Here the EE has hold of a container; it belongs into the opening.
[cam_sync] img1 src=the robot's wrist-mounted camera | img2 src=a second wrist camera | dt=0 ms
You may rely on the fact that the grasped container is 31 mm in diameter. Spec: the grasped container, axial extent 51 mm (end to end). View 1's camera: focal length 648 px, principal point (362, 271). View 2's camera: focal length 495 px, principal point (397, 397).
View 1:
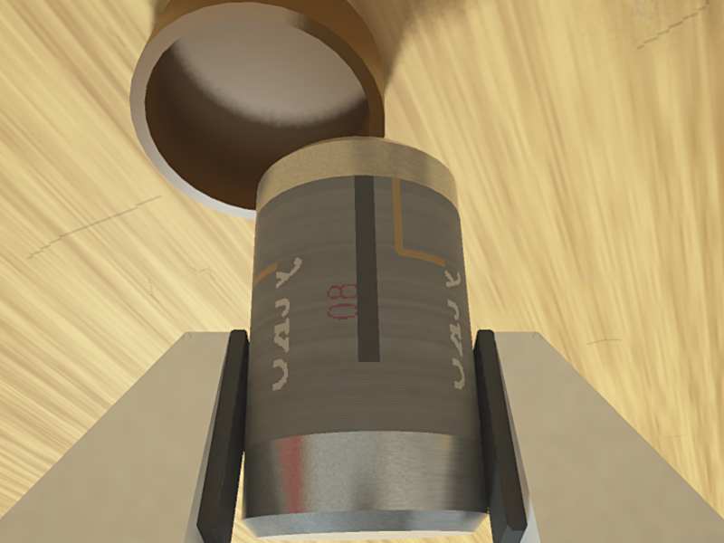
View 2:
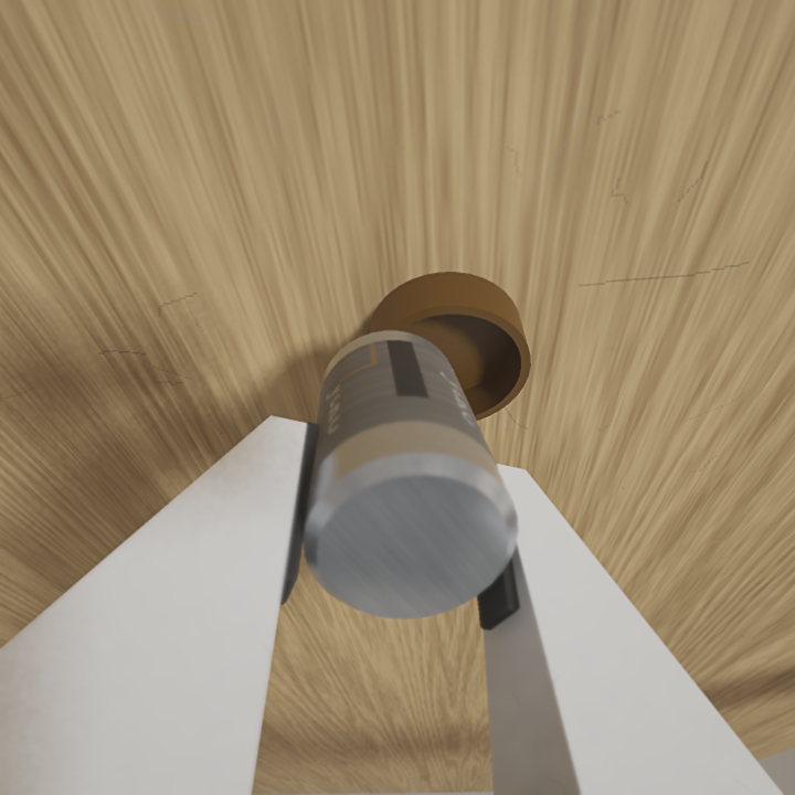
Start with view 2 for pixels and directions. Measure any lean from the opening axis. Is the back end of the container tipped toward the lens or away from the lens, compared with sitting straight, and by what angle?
Toward the lens, 19°

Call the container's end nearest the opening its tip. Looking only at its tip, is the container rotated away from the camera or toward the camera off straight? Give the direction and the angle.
Away from the camera, 19°

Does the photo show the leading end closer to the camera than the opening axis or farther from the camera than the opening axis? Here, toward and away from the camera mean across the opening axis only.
Closer

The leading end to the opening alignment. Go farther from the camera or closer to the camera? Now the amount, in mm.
Farther, 8.2 mm

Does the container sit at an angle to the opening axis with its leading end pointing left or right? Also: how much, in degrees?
Left, 6 degrees

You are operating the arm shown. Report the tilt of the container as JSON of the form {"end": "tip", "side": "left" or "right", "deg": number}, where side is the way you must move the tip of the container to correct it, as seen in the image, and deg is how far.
{"end": "tip", "side": "right", "deg": 6}
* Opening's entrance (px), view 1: (259, 126)
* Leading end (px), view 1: (357, 187)
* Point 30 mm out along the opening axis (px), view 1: (235, 250)
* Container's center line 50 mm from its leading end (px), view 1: (365, 528)
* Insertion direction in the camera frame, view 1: [0.00, -0.72, 0.69]
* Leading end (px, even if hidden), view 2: (388, 391)
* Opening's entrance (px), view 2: (447, 373)
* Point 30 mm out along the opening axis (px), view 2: (457, 467)
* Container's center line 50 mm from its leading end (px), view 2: (413, 548)
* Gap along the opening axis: 13.8 mm
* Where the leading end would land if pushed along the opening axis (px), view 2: (389, 352)
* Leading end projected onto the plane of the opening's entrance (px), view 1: (357, 137)
